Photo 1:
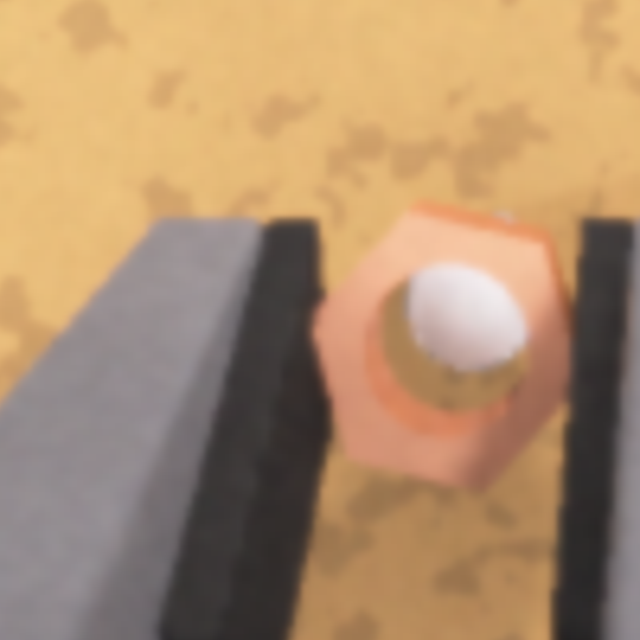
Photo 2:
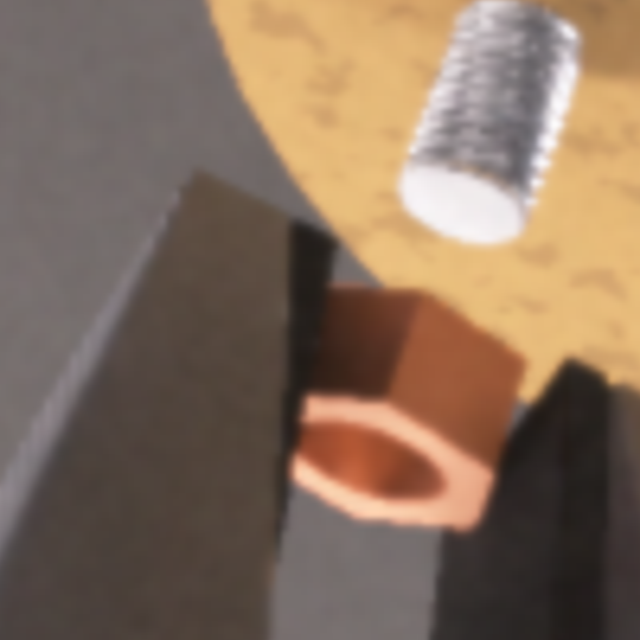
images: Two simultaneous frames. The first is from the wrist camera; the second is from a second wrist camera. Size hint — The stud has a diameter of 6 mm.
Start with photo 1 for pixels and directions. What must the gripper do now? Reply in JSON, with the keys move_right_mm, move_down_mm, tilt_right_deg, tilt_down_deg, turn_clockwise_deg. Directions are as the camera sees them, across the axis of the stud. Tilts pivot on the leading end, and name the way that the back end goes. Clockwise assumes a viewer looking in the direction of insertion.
{"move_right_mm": -0.1, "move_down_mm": -0.1, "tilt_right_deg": 0, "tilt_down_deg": 0, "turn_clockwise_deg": 0}
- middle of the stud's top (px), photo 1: (471, 303)
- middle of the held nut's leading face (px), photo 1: (458, 330)
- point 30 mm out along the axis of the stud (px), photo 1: (383, 444)
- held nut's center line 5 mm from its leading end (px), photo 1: (446, 350)
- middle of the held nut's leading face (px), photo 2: (410, 346)
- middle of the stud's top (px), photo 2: (461, 206)
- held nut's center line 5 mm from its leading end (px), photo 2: (370, 459)
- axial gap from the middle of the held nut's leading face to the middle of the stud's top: 7 mm
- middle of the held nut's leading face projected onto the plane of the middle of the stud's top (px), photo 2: (459, 205)
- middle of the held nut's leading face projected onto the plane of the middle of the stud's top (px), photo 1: (473, 305)
